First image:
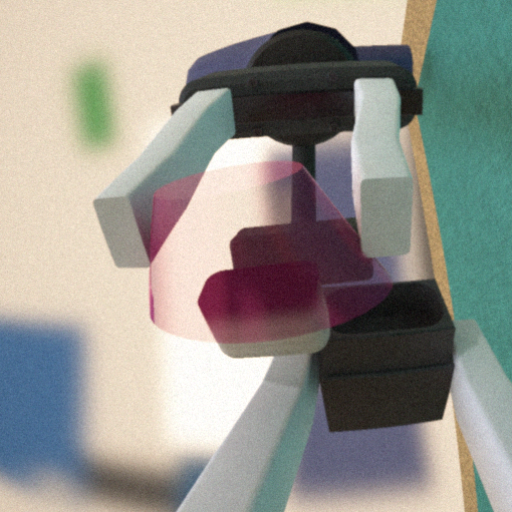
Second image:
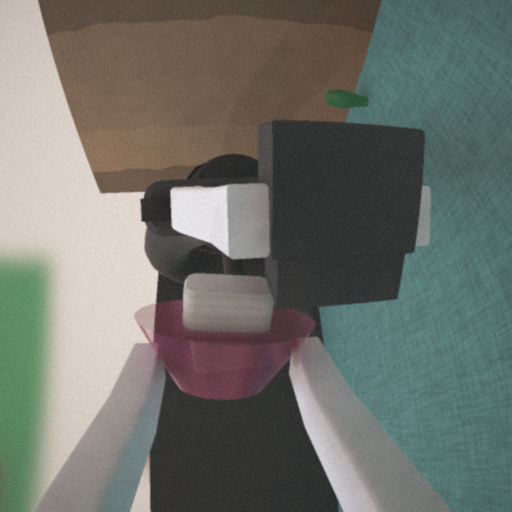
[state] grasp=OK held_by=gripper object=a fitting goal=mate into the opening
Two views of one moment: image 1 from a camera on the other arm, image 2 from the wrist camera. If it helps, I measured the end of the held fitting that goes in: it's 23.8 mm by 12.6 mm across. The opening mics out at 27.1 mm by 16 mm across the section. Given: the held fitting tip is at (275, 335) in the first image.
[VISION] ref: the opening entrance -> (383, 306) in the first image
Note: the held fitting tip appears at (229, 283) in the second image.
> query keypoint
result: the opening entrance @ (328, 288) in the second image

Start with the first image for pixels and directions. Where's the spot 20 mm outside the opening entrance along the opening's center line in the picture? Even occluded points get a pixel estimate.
(385, 233)
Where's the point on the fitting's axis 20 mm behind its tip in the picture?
(248, 259)
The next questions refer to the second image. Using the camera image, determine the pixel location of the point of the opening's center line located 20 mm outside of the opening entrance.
(320, 353)
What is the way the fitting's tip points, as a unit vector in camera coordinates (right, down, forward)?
[0.08, -0.95, -0.29]
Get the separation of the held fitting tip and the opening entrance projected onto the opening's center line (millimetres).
1.3 mm
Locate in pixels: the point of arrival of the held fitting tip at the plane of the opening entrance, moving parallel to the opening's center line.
(229, 279)
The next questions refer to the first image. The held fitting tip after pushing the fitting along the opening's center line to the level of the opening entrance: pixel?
(276, 339)
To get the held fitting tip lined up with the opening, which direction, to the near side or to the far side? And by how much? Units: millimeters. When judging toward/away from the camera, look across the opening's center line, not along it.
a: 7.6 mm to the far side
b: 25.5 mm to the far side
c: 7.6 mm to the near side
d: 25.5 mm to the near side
a
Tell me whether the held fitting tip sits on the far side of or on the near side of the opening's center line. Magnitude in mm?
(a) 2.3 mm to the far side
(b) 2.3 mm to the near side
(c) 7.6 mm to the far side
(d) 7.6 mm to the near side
d
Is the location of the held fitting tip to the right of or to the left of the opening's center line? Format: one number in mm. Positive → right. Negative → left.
-24.6
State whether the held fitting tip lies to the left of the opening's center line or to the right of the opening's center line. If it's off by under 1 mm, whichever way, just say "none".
Left
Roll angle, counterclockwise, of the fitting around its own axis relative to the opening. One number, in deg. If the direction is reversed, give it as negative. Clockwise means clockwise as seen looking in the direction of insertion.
-1
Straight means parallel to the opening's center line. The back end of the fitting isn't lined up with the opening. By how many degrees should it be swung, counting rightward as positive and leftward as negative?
+6°
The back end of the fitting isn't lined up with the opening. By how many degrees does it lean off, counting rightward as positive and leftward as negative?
-6°
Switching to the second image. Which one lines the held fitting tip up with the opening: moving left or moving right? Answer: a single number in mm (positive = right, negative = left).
+25.5
